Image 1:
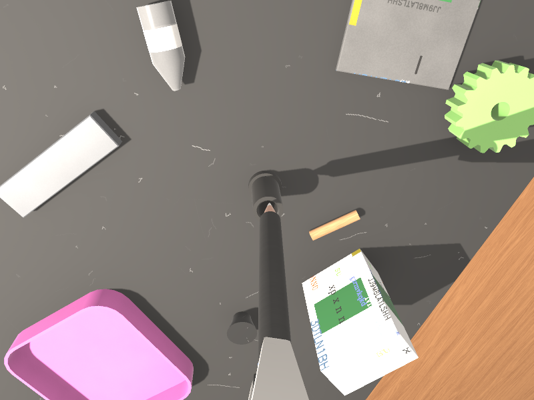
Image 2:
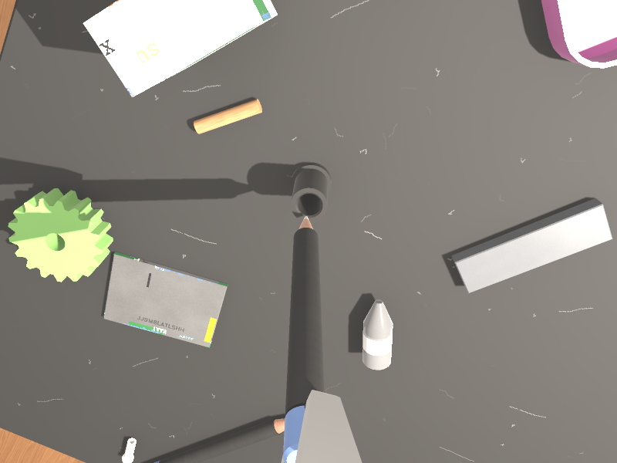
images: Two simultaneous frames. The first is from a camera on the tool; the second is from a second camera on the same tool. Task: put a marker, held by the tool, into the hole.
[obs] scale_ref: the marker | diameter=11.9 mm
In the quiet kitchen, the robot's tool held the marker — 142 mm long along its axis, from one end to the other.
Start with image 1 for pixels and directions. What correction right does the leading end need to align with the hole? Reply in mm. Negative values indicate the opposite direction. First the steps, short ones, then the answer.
Leading end at (269, 203), hole at (268, 210)
Gap along the axis ≈ 2.3 mm
Pushed straight in, it lands at (269, 202)
Its miss has a component of 2.2 px right
Scale that way ≈ 1.62 px/mm
Offset = 2.2 / 1.62 = 1.4 mm
So: -1.4
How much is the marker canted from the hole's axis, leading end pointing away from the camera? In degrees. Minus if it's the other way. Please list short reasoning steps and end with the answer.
Leading end at (269, 203)
50 mm back along its center line: (271, 246)
If it were straight, that would be at (275, 249)
The difference has a component of 4.2 px closer to the camera
At about 1.65 px/mm, that's 4.2 / 1.65 = 2.5 mm
Its back end leans asin(2.5 / 50) = 3° that way, so its leading end points farther from the camera
So: 3
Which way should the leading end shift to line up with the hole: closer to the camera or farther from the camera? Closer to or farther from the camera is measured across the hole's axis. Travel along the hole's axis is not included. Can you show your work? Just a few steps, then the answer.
Image 1: leading end at (269, 203), hole at (268, 210)
Image 2: leading end at (306, 216), hole at (309, 205)
Let g be the gap along the axis, d the offset away from image 1's camera, and s the offset to the right in image 1
s ≈ 1.4 mm
In image 1 it looks -3.8 mm out along the axis: 0.48 g + 0.88 d = -3.8
In image 2 it looks 6.1 mm out along the axis: 0.39 g - 0.92 d + 0.07 s = 6.1
Solving: g = 2.3 mm, d = -5.6 mm
So: Farther
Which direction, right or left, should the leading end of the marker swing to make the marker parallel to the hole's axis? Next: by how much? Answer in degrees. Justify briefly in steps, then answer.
Leading end at (269, 203)
50 mm back along its center line: (271, 246)
If it were straight, that would be at (275, 249)
The difference has a component of 4.4 px left
At about 1.98 px/mm, that's 4.4 / 1.98 = 2.2 mm
Its back end leans asin(2.2 / 50) = 3° that way, so its leading end points right
So: Left, 3 deg
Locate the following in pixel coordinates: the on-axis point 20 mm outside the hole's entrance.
(270, 226)
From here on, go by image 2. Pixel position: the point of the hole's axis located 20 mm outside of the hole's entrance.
(307, 221)
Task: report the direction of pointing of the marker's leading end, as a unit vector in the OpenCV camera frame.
[0.00, -0.49, 0.87]
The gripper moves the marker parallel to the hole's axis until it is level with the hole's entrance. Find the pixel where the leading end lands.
(306, 215)
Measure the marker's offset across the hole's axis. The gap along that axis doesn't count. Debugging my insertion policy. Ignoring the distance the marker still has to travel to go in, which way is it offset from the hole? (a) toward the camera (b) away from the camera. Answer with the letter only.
b
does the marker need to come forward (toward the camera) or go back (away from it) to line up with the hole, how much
forward, 5.7 mm
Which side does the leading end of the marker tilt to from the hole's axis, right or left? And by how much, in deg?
Left, 3 deg
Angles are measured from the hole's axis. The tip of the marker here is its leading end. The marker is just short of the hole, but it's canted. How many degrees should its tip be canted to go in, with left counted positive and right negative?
-3°
